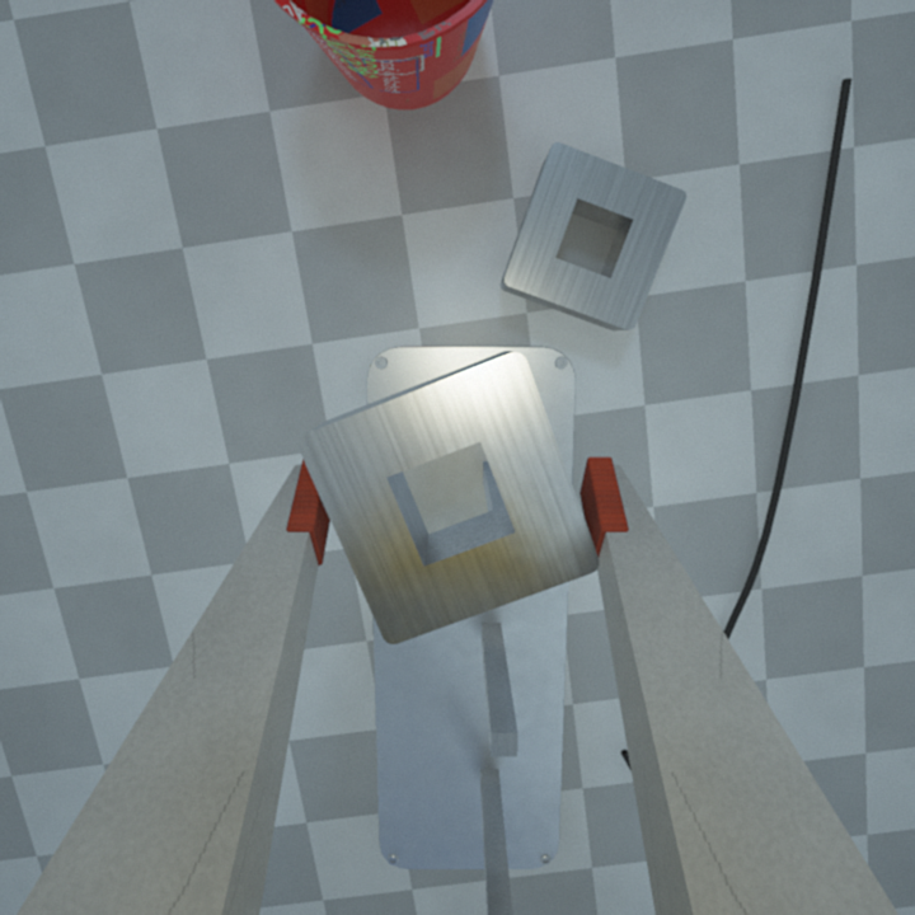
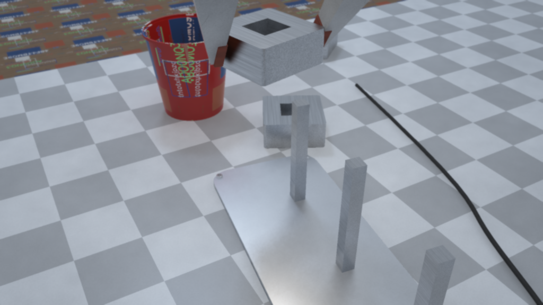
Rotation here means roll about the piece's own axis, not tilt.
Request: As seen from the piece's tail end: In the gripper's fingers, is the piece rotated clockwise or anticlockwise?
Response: anticlockwise

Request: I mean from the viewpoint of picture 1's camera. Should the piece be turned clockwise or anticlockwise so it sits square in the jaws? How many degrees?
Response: 21 degrees clockwise
